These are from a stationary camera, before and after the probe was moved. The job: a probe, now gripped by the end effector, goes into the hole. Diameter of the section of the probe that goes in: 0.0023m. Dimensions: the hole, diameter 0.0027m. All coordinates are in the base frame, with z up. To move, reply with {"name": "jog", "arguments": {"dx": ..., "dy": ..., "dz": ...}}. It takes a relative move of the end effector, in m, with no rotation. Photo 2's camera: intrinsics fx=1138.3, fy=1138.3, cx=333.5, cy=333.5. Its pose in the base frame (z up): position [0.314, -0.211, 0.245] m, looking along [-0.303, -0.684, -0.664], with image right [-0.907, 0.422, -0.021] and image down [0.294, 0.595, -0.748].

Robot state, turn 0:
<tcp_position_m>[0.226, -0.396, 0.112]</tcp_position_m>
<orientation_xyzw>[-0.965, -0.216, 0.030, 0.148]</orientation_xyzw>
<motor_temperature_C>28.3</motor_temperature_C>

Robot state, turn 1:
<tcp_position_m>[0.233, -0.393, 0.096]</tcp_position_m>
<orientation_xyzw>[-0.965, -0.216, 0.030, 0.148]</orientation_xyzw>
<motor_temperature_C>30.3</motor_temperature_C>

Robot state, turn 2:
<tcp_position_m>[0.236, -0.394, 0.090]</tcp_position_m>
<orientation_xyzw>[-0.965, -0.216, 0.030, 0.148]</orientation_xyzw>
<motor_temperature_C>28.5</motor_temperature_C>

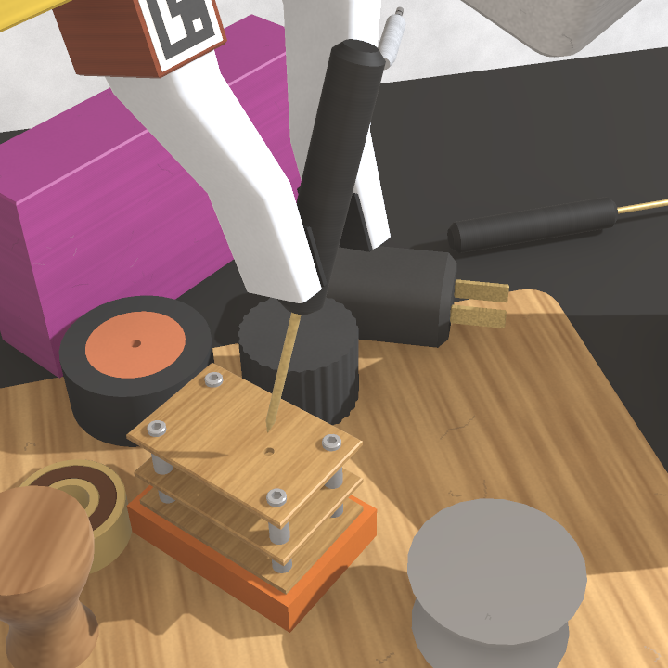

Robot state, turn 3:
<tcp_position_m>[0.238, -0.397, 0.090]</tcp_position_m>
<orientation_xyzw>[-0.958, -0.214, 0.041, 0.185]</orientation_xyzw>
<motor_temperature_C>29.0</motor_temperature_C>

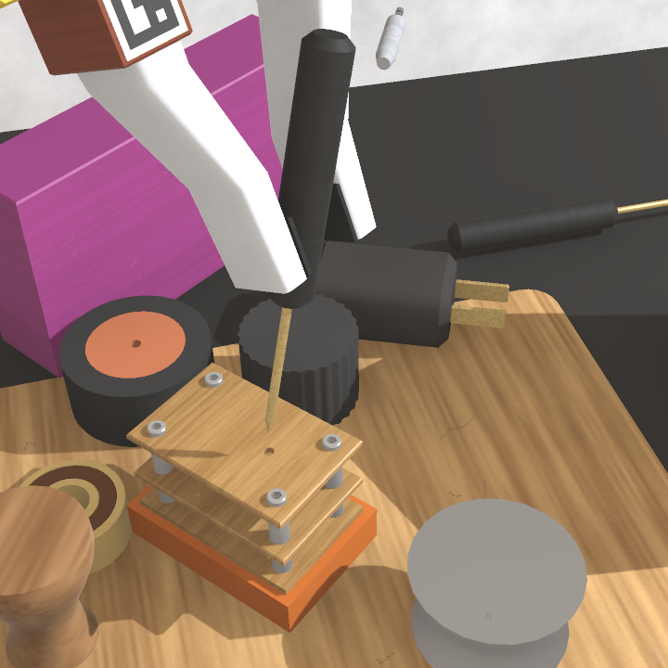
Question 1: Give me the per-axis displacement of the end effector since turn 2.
[0.002, -0.003, 0.000]
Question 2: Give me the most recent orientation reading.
[-0.958, -0.214, 0.041, 0.185]
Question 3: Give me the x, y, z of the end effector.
[0.238, -0.397, 0.090]
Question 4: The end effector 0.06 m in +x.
{"name": "jog", "arguments": {"dx": 0.060, "dy": 0.000, "dz": 0.000}}
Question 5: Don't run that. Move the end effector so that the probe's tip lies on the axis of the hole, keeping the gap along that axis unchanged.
{"name": "jog", "arguments": {"dx": 0.000, "dy": 0.000, "dz": 0.000}}
